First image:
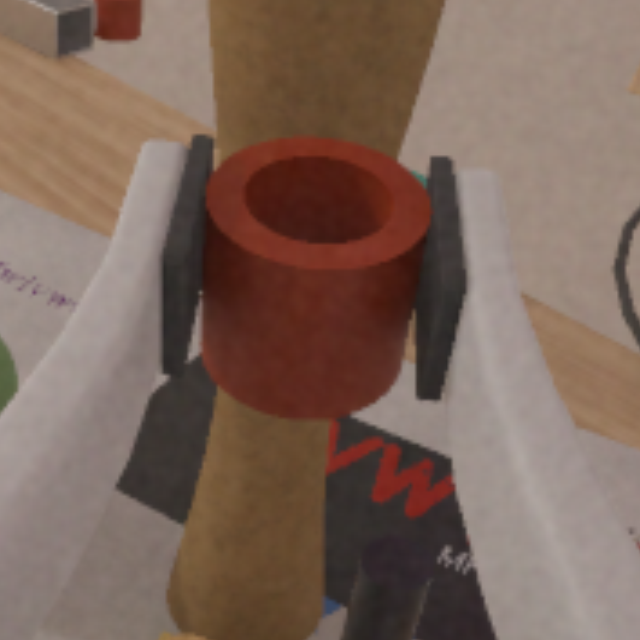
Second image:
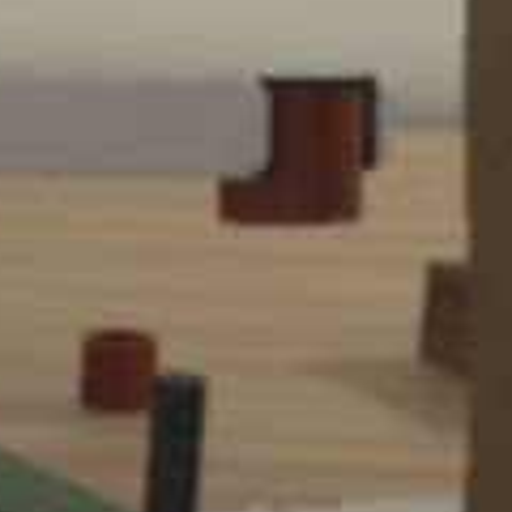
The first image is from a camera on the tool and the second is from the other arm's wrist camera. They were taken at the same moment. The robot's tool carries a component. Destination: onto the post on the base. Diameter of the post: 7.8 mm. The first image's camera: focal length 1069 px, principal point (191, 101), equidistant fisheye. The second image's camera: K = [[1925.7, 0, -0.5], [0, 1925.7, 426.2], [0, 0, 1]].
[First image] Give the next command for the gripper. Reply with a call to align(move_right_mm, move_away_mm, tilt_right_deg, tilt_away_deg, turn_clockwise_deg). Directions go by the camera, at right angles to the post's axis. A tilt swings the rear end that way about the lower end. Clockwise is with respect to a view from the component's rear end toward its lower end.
align(13.8, -4.5, 1, 7, 0)
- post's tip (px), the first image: (397, 563)
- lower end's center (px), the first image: (301, 348)
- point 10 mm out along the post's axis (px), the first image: (416, 495)
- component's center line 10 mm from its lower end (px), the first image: (311, 267)
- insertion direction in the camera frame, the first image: [-0.06, 0.91, 0.40]
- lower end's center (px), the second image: (289, 221)
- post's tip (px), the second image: (180, 378)
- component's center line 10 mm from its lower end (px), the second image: (290, 147)
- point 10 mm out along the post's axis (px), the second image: (185, 308)
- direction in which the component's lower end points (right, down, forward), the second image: [0.02, 0.98, 0.18]
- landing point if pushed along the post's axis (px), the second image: (275, 375)
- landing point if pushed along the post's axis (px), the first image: (276, 509)
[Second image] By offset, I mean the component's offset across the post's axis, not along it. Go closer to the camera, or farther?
Closer.
